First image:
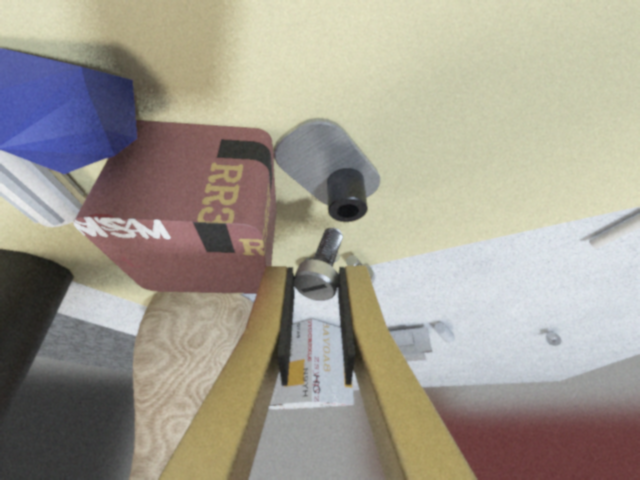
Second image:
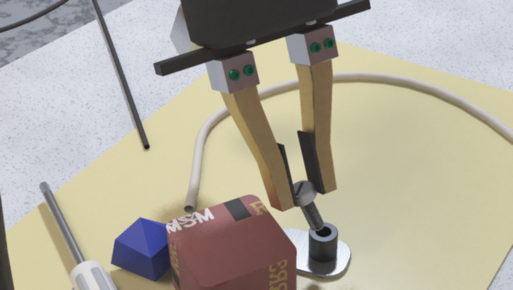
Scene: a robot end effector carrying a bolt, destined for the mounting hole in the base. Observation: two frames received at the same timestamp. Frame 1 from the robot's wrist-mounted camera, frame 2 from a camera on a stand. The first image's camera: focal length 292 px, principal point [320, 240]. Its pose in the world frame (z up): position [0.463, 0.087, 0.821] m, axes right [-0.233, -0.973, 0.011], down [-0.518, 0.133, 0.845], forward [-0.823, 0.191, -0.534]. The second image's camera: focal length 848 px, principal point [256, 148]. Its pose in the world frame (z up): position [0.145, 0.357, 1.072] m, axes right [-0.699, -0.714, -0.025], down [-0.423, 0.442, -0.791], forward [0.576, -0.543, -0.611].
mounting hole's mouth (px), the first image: [347, 211]
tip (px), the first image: [333, 234]
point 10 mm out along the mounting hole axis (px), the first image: [349, 231]
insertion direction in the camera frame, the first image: [-0.01, -0.85, 0.53]
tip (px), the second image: [317, 226]
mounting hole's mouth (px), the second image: [323, 231]
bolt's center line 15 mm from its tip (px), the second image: [307, 206]
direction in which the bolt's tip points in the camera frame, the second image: [0.38, 0.76, 0.52]
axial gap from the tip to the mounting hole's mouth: 9 mm
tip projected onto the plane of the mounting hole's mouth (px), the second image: [317, 238]
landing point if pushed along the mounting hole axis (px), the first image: [332, 215]
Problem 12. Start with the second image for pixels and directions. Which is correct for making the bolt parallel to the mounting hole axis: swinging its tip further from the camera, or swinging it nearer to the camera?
further
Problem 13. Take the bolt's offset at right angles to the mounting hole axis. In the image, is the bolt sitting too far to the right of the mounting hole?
No
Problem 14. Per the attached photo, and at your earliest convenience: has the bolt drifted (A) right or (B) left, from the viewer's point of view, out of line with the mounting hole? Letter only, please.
B
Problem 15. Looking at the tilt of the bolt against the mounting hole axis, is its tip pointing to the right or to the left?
right
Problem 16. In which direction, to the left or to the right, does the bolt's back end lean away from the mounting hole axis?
left
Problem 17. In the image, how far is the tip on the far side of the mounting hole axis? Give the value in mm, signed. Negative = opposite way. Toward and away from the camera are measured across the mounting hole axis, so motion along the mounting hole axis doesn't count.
-6
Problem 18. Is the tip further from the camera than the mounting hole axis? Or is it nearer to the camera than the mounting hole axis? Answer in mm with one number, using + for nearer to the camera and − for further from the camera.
6
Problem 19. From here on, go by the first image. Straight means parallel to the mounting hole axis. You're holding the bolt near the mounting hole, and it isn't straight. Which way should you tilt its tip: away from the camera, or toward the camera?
toward
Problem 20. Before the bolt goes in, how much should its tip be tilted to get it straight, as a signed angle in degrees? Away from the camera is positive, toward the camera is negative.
-16°
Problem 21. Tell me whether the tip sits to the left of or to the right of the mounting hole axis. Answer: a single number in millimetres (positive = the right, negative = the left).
-6
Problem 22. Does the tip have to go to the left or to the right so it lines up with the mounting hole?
right
